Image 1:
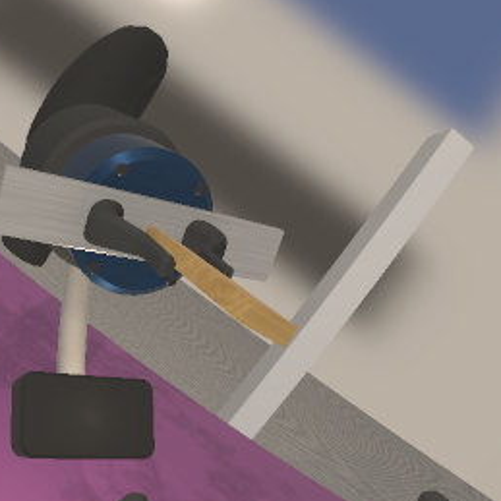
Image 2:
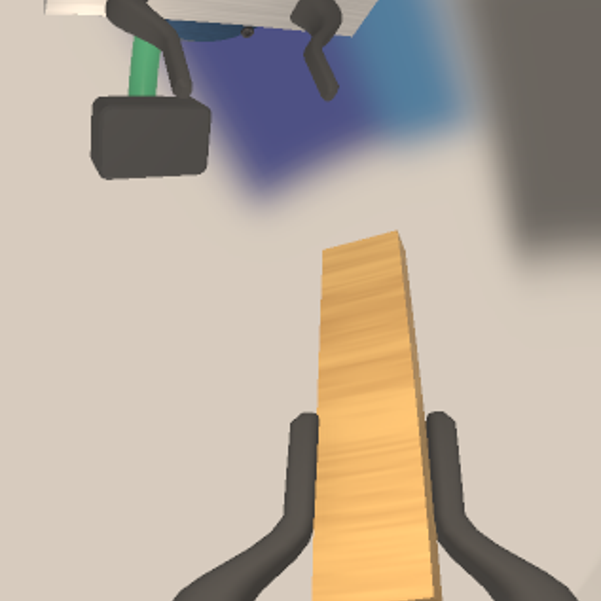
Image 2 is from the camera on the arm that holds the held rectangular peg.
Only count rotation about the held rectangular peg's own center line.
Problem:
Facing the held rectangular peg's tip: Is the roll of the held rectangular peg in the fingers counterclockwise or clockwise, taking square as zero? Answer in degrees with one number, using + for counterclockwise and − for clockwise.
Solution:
-18
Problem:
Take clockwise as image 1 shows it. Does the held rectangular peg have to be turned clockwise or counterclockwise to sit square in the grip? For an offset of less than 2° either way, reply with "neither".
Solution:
counterclockwise
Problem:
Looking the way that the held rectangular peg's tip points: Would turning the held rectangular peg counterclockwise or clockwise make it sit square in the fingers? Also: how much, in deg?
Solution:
clockwise, 18°
